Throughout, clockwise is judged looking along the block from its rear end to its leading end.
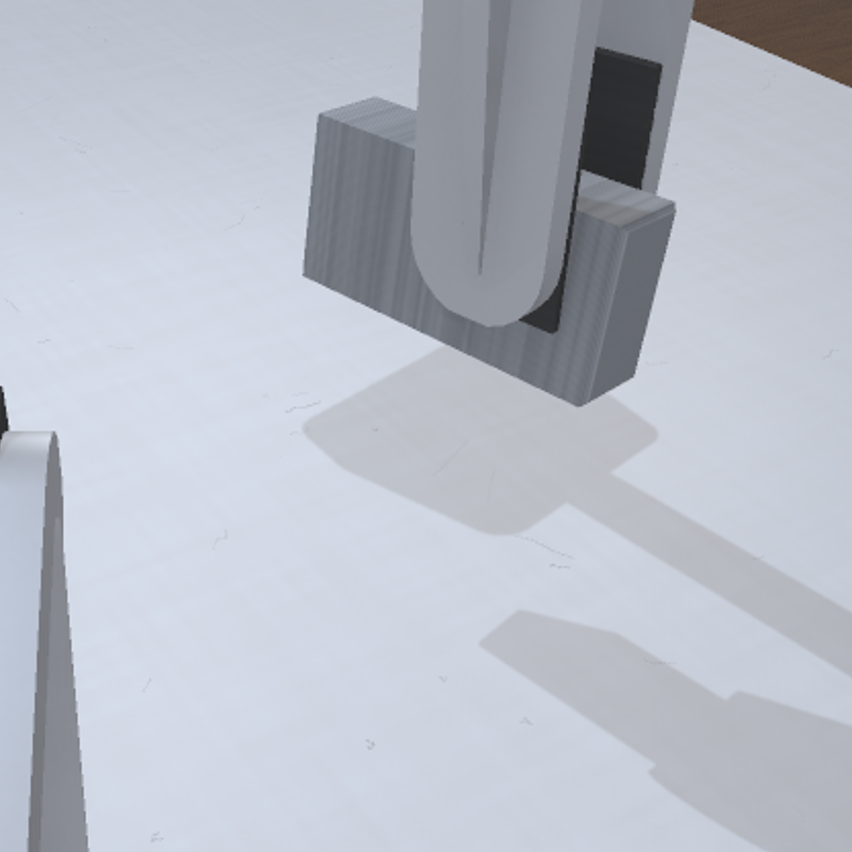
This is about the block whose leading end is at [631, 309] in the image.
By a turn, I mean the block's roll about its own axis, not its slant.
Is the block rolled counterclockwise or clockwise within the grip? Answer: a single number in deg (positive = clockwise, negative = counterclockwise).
-5
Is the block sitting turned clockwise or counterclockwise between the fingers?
counterclockwise
